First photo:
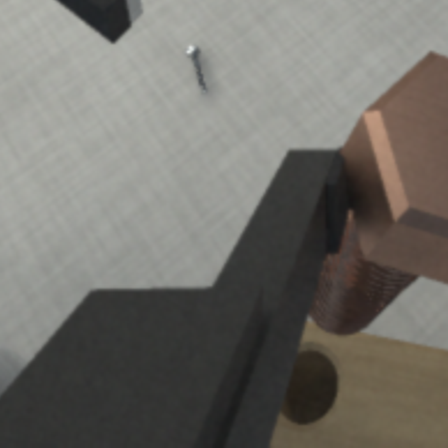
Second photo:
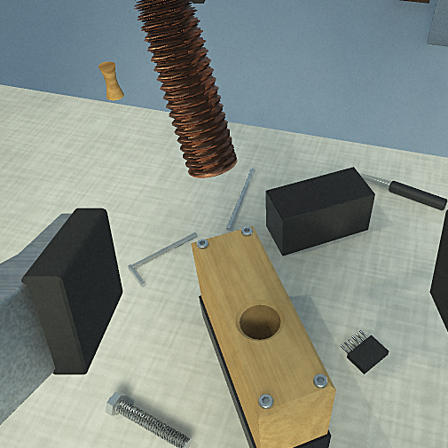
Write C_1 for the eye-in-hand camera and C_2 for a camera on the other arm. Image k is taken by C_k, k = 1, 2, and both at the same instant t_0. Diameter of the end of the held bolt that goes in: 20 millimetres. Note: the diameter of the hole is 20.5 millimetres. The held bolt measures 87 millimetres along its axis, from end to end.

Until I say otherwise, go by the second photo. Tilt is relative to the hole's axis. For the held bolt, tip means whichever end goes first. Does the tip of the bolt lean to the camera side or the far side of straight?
It leans to the camera side, by 17.2°.
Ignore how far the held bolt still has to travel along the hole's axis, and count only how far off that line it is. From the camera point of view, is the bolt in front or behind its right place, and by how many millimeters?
Behind, 15.3 mm
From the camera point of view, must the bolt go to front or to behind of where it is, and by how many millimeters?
To front, 15.3 mm
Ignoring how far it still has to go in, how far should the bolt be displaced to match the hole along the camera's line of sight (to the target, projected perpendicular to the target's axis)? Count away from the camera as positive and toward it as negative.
-15.3 mm
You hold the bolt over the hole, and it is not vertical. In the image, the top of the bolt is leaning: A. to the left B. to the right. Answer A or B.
A
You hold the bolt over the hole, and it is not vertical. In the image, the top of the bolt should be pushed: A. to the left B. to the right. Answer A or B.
B
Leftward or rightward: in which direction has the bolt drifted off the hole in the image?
Leftward
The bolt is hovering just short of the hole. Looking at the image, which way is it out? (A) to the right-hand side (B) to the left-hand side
B
